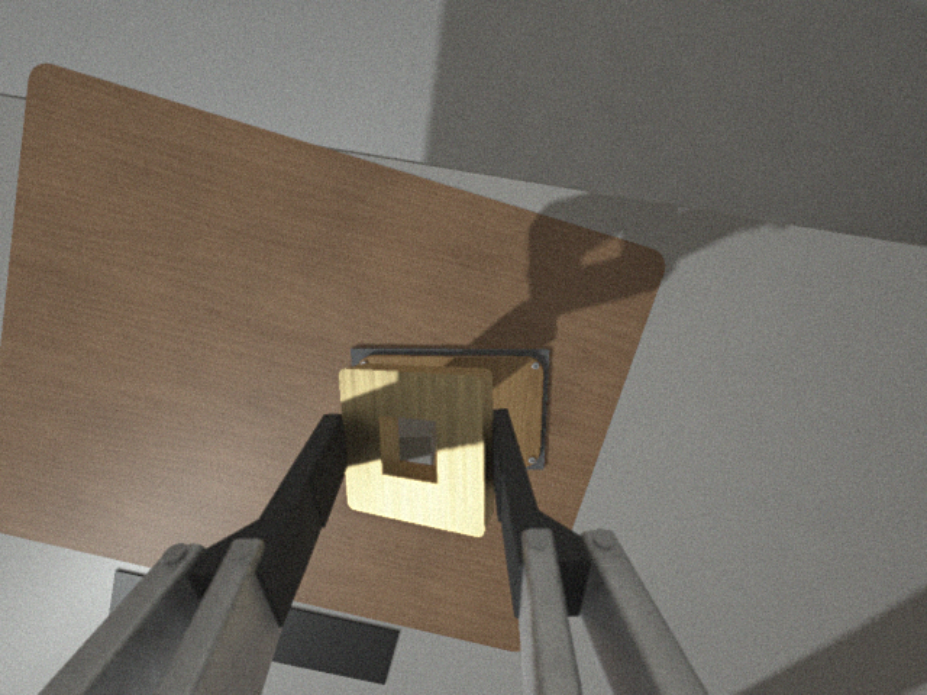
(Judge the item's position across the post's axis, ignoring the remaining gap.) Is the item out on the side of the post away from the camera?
No

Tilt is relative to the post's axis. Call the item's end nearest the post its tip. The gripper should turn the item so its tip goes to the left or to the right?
So the tip goes to the left.

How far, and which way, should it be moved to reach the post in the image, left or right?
4.2 mm left

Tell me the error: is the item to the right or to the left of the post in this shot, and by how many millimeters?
To the right, 4.2 millimeters

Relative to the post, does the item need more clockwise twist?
Yes.

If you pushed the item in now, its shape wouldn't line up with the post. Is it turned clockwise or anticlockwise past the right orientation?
It's turned anticlockwise past it.

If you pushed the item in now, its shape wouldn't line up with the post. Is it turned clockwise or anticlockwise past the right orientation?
It's turned anticlockwise past it.
